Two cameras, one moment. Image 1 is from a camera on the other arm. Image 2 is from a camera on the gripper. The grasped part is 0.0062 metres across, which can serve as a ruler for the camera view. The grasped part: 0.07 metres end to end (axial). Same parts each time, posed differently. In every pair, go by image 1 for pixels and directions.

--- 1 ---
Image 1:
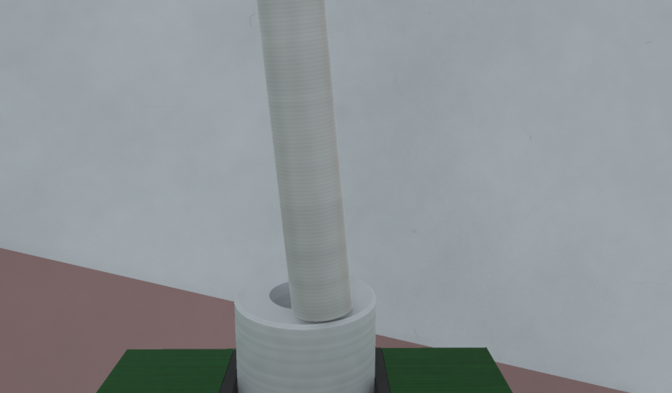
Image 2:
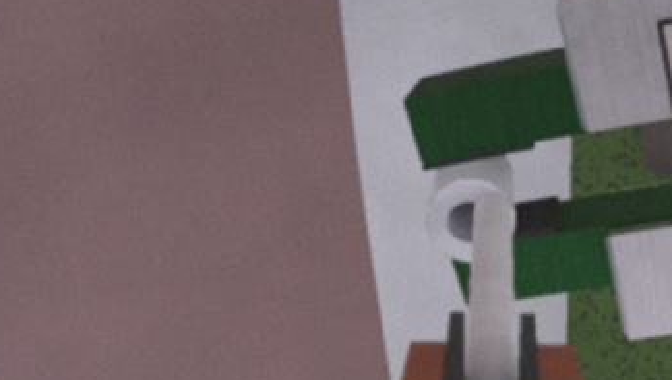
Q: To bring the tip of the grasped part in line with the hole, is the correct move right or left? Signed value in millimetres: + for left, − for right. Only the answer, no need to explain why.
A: 2
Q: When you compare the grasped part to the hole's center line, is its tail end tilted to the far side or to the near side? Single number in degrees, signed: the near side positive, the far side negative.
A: -1
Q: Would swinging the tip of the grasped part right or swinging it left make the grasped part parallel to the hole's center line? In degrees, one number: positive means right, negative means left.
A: -5
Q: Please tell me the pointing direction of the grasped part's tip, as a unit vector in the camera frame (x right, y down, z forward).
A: [0.09, 0.96, 0.27]

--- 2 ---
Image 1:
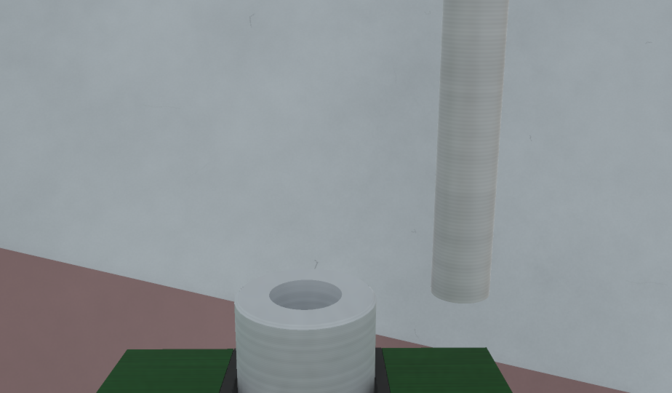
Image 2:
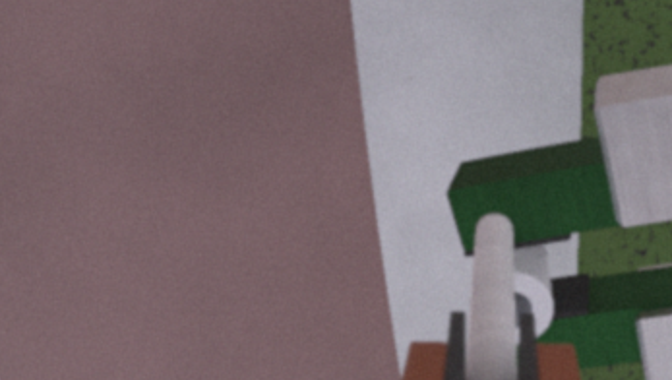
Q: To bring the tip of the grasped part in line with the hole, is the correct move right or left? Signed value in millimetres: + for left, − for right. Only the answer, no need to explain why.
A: 17
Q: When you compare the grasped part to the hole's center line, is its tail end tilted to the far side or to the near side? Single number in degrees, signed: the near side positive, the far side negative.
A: 0
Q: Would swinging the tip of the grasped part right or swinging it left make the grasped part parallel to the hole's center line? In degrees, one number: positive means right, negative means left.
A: 0
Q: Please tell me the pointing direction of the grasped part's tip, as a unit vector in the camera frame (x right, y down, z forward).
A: [-0.01, 0.96, 0.29]

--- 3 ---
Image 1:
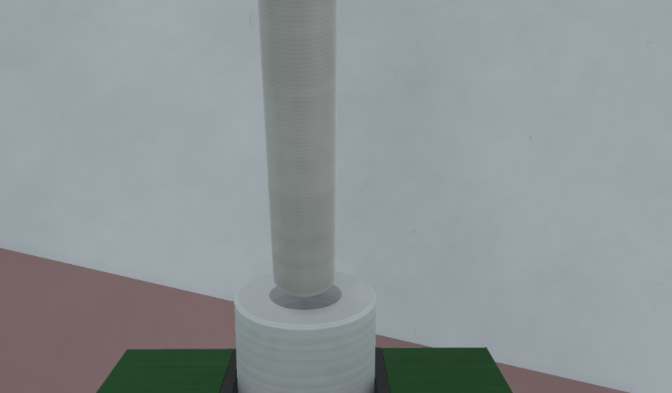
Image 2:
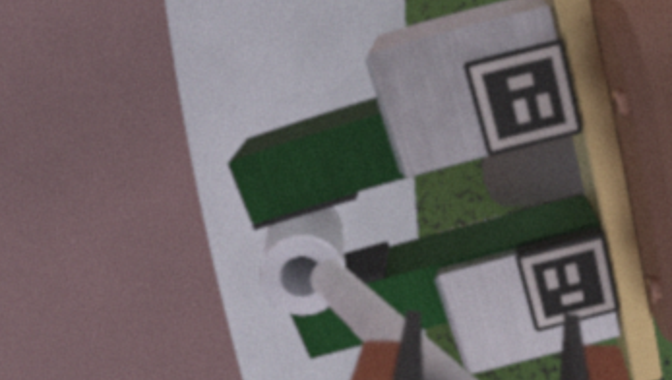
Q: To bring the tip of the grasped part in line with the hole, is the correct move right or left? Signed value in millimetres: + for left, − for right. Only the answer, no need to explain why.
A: 0
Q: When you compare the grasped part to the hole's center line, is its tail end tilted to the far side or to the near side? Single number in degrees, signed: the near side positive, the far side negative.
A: 19
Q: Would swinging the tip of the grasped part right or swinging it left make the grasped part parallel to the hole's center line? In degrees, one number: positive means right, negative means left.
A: -1
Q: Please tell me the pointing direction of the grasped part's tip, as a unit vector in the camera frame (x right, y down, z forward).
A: [-0.01, 0.81, 0.58]

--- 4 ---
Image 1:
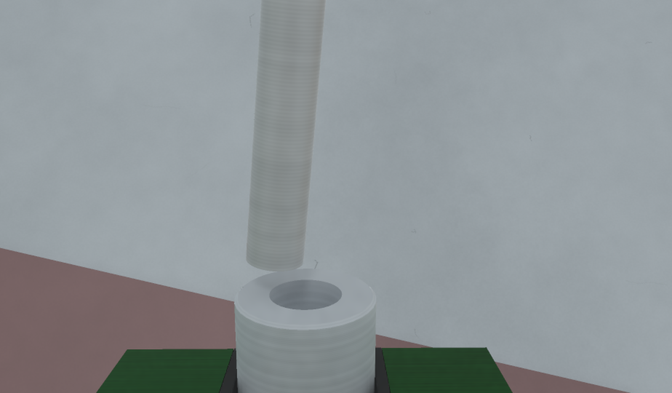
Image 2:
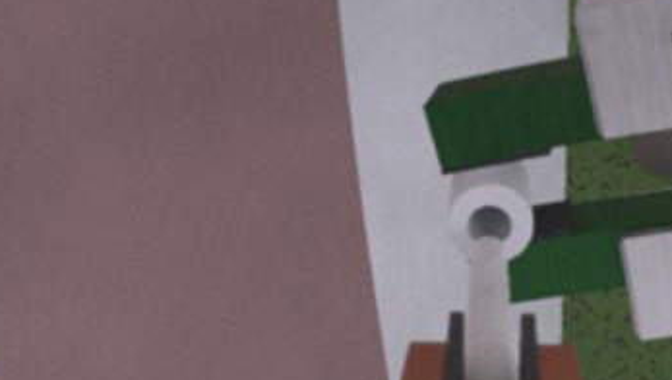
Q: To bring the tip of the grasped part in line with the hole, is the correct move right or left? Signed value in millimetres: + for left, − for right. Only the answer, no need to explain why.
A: -3
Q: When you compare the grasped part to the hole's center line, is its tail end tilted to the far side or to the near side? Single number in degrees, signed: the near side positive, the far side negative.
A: 2
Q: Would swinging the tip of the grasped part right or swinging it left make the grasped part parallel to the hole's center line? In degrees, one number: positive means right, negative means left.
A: 5
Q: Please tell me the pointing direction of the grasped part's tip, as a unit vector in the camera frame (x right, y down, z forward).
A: [-0.10, 0.94, 0.31]

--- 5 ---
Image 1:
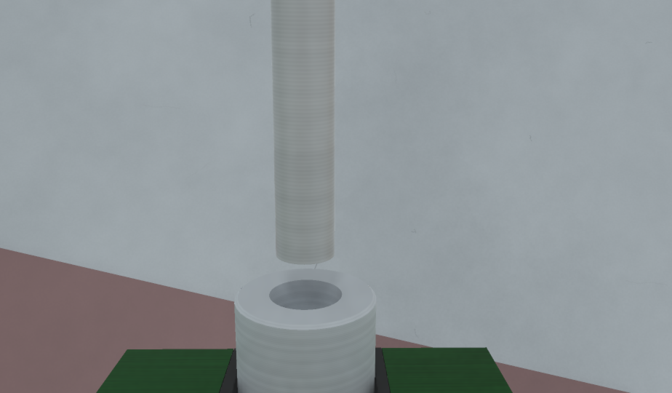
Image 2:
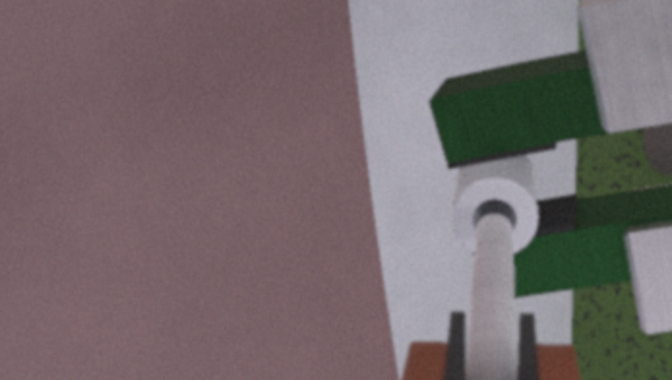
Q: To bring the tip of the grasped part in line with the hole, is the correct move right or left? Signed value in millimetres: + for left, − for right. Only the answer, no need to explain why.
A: 0
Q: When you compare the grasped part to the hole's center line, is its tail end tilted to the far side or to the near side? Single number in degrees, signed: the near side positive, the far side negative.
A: 0
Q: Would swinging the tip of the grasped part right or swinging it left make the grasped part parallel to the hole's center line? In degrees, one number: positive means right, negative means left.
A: 0
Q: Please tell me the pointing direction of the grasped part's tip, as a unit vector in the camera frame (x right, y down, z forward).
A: [-0.01, 0.96, 0.29]

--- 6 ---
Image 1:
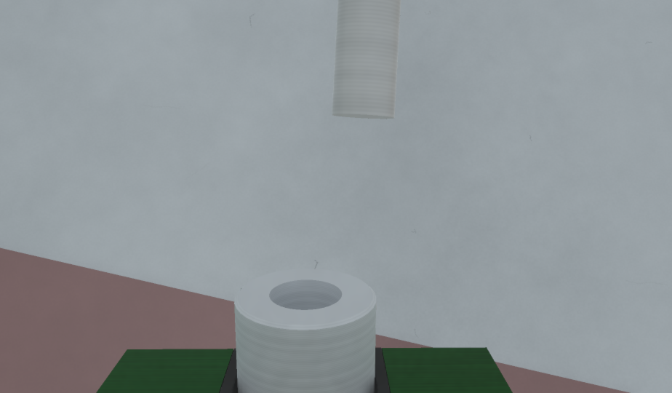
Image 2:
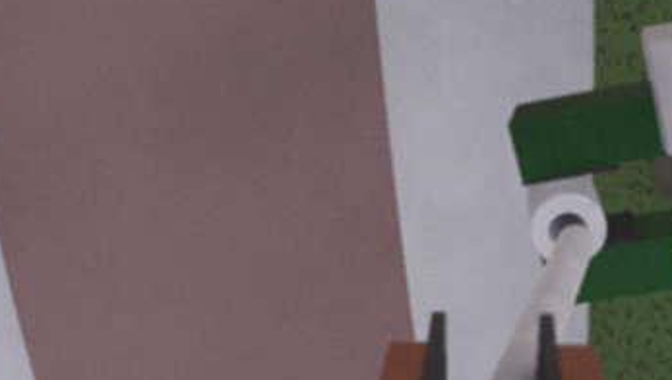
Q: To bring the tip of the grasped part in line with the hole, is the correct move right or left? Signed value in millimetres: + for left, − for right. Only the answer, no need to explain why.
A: 6
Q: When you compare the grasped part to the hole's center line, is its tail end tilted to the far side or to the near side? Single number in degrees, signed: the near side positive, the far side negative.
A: -14
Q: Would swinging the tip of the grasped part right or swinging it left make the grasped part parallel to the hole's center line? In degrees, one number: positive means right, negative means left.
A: 3
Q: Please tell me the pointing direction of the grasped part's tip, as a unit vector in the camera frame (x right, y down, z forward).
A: [-0.05, 1.00, 0.05]
